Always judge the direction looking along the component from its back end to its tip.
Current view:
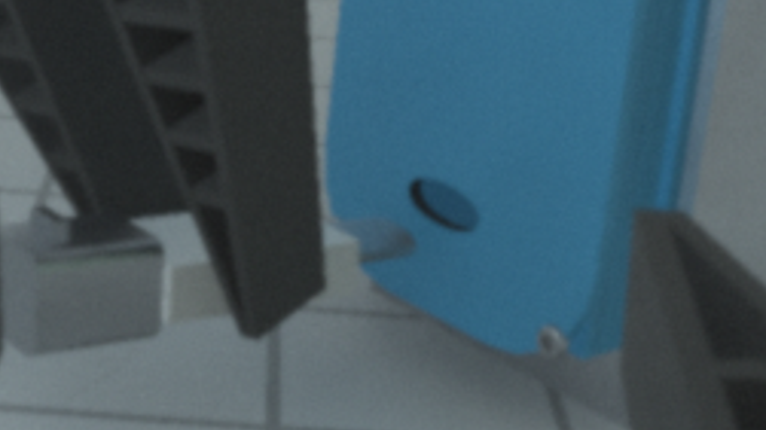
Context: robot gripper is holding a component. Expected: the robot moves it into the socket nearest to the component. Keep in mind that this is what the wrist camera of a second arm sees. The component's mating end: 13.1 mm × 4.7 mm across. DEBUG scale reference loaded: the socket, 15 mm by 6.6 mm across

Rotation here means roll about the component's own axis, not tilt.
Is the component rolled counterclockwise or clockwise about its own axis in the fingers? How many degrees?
clockwise, 5.7°
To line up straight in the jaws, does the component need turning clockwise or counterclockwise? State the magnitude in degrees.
counterclockwise, 5.7°
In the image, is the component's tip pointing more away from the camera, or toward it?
away
